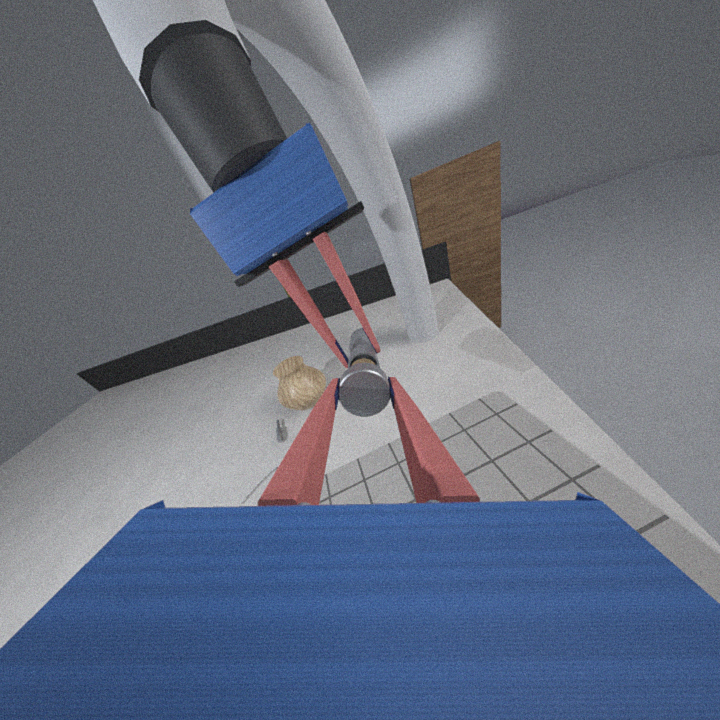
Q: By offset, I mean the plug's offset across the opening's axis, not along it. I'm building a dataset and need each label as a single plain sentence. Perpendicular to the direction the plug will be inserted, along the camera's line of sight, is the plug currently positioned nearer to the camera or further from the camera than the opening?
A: It is positioned nearer to the camera.

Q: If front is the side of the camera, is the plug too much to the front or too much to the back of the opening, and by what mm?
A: Too much to the front, 4.9 mm.
